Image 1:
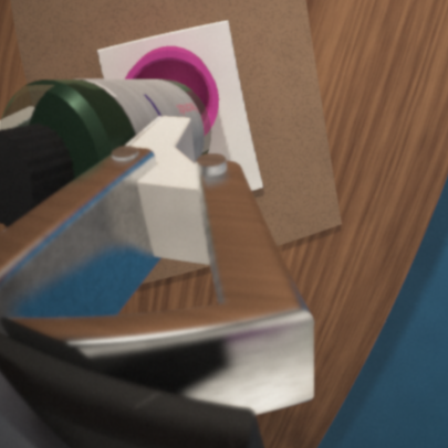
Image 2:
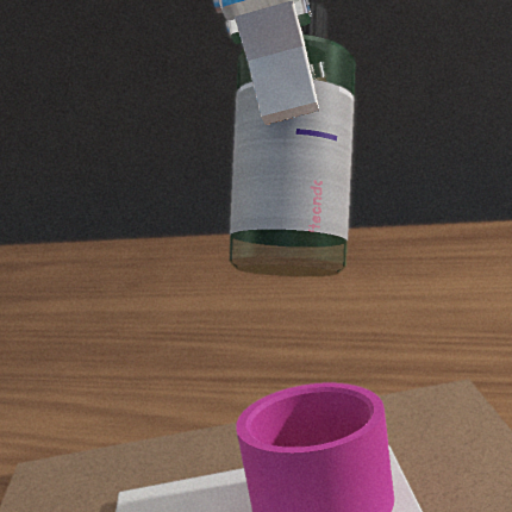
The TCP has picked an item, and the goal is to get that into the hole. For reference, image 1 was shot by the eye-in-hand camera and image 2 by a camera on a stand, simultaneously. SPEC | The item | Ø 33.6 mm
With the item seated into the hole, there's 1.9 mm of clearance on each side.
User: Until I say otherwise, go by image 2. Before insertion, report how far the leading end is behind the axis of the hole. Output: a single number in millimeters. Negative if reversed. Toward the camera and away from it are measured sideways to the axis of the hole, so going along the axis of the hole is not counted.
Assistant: 0

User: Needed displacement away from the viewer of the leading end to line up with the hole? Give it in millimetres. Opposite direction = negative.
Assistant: 0

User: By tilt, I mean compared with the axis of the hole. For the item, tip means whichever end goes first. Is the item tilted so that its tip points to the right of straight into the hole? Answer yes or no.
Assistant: no

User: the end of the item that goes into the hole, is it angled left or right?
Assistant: left

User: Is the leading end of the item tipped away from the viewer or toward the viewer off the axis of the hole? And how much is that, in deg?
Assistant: Toward, 22 deg

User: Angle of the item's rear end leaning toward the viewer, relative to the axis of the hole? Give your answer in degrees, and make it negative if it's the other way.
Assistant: -22

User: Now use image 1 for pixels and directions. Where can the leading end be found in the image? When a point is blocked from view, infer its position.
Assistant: [166, 130]

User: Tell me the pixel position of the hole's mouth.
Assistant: [169, 102]

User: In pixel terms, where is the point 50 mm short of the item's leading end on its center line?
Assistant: [77, 156]

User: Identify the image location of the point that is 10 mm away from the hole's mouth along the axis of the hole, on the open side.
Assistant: [169, 106]

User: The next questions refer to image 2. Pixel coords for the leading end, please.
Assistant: [287, 271]

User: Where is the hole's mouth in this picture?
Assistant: [309, 415]

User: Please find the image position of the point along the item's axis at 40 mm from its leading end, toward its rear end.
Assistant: [293, 132]

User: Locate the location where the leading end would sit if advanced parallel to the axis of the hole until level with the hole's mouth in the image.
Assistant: [309, 414]

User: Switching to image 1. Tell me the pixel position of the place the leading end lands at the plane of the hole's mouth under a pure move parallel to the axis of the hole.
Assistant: [168, 102]

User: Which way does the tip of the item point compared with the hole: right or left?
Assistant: Right

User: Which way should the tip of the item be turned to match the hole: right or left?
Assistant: Left
